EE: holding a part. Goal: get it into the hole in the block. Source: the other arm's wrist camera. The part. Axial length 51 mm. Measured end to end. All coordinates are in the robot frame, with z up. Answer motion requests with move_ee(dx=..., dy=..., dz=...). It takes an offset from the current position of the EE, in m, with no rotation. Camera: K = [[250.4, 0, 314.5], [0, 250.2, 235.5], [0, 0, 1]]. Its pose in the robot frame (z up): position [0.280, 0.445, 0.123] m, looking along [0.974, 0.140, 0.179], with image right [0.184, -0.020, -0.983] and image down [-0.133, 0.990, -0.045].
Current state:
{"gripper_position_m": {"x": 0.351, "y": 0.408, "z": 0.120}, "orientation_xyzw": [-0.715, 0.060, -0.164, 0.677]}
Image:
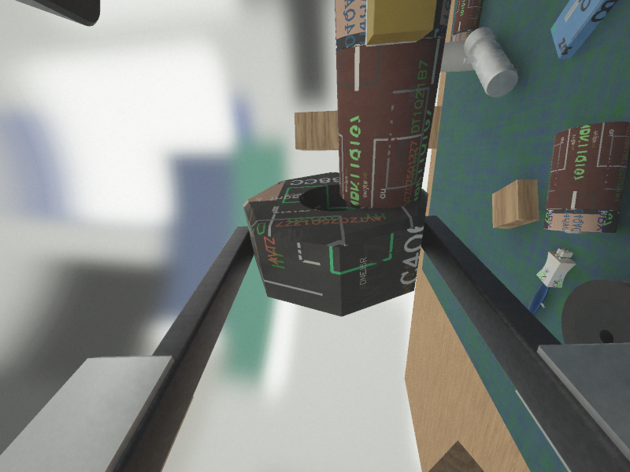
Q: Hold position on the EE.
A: move_ee(dx=0.000, dy=0.000, dz=0.000)
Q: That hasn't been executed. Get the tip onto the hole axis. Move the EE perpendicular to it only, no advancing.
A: move_ee(dx=-0.001, dy=0.001, dz=0.014)
